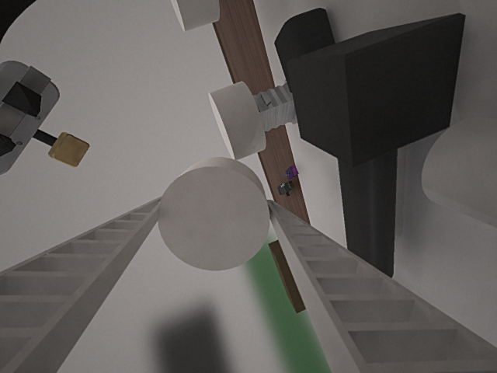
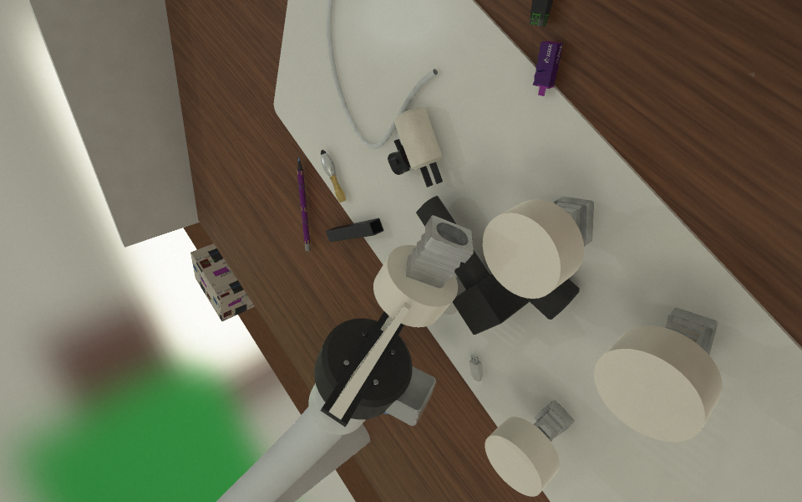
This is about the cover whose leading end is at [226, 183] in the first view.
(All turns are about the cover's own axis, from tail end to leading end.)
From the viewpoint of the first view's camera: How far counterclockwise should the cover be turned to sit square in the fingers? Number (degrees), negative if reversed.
21
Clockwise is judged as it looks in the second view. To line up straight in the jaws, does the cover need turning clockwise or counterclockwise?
clockwise
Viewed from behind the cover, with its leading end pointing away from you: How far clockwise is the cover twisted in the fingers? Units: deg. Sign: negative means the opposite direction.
21
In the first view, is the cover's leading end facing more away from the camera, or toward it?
away
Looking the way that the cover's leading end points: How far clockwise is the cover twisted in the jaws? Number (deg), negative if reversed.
21
